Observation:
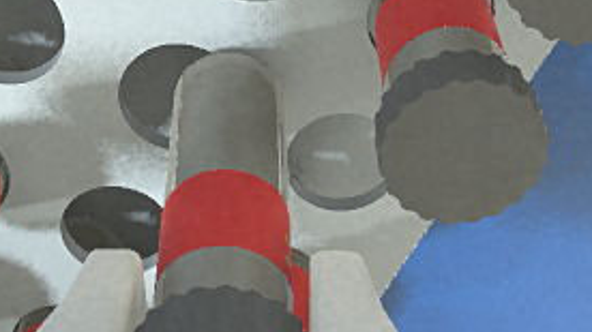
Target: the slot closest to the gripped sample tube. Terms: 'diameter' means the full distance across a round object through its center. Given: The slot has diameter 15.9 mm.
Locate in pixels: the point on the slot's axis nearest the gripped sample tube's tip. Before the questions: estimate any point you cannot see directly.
(179, 99)
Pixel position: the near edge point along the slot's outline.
(182, 43)
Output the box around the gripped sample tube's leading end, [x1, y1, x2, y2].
[180, 53, 279, 140]
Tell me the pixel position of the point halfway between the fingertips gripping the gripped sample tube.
(227, 297)
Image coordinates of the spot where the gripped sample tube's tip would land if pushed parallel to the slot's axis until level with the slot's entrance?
(230, 97)
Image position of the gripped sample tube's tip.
(230, 97)
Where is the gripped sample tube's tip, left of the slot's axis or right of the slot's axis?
Right
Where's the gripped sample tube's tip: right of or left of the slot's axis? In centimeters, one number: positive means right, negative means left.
+0.64
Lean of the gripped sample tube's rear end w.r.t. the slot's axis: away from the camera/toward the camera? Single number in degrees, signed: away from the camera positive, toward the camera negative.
0
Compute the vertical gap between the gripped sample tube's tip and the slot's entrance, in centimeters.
0.01 cm
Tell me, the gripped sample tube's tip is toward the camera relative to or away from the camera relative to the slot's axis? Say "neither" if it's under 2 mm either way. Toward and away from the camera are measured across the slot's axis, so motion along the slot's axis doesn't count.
neither
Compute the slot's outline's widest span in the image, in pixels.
123 px
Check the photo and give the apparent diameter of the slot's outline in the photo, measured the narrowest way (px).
106 px
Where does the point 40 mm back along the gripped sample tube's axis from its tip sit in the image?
(223, 298)
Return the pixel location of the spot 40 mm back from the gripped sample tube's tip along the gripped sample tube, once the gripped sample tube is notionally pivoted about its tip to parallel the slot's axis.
(223, 298)
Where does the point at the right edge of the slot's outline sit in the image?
(241, 104)
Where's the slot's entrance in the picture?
(179, 99)
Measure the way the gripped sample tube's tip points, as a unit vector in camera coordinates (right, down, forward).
[-0.03, -0.67, 0.74]
